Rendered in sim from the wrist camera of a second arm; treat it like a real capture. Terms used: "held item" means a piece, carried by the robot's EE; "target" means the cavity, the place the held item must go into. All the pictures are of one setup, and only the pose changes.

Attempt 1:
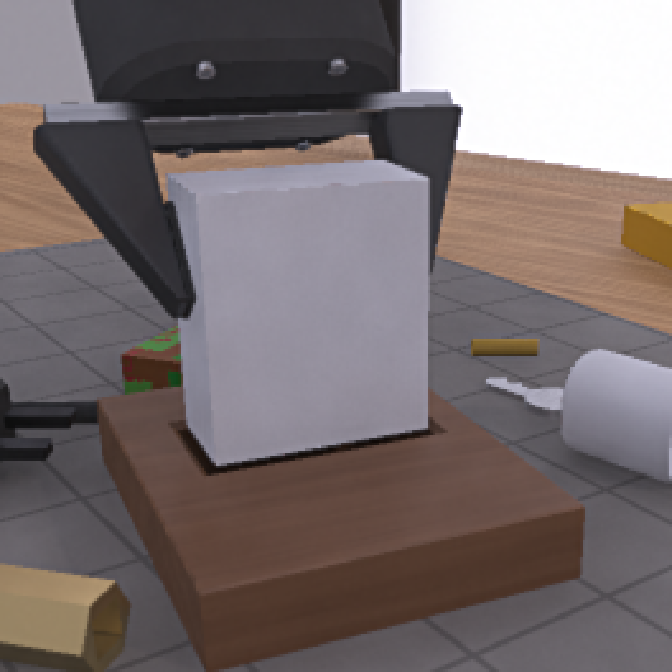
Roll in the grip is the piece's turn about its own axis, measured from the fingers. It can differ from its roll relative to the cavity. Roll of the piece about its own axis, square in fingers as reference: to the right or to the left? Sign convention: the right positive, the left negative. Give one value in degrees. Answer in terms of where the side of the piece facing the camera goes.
0
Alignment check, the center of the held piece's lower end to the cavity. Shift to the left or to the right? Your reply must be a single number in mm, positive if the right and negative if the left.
0
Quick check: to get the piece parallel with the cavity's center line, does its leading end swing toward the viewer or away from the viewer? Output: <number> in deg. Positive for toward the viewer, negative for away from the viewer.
0

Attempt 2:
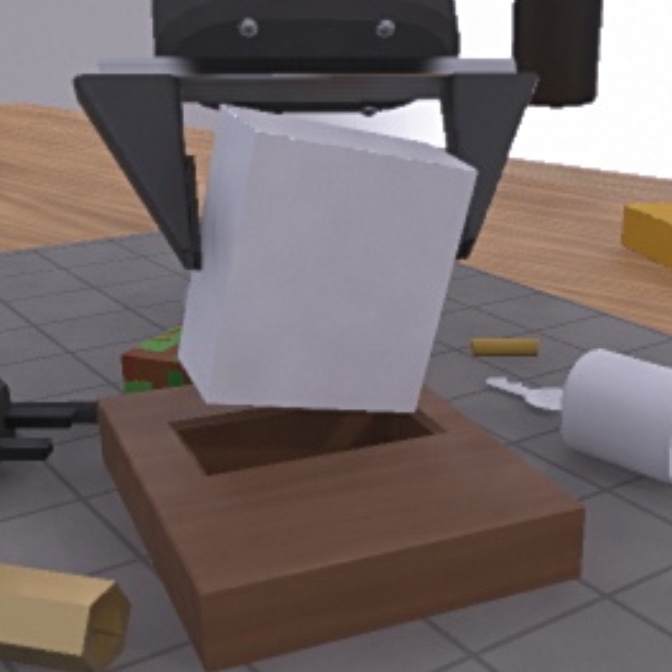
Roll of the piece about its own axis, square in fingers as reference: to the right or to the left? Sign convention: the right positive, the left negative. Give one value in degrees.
14
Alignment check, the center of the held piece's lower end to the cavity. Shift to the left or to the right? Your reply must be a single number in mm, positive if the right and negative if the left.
2

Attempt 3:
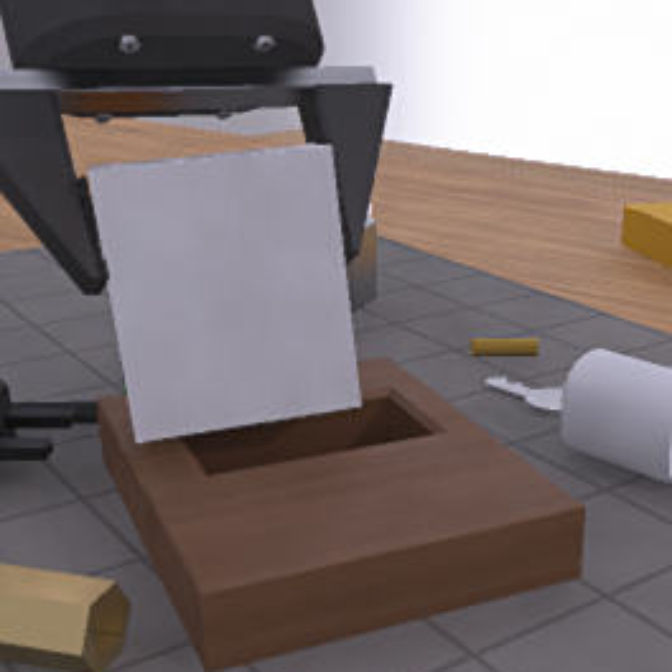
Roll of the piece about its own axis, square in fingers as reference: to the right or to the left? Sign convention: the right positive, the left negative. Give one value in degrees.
-14
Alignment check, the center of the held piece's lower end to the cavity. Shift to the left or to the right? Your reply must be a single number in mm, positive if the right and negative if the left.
16
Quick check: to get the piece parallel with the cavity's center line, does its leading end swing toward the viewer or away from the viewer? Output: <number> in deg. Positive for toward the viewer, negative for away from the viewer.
-7

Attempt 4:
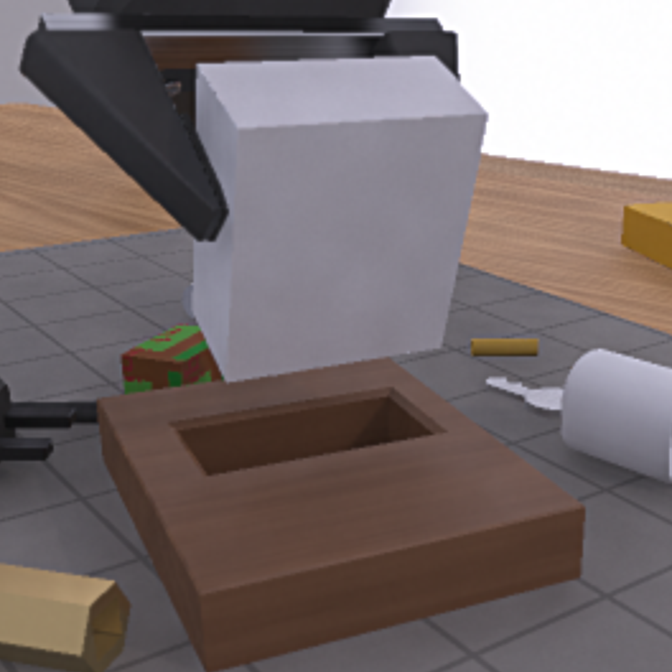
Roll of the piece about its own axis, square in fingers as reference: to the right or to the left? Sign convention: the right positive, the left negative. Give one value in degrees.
-10
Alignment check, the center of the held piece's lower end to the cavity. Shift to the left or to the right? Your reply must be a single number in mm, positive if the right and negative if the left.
-4
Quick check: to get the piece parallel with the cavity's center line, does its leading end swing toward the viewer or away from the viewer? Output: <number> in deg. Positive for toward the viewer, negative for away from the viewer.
20
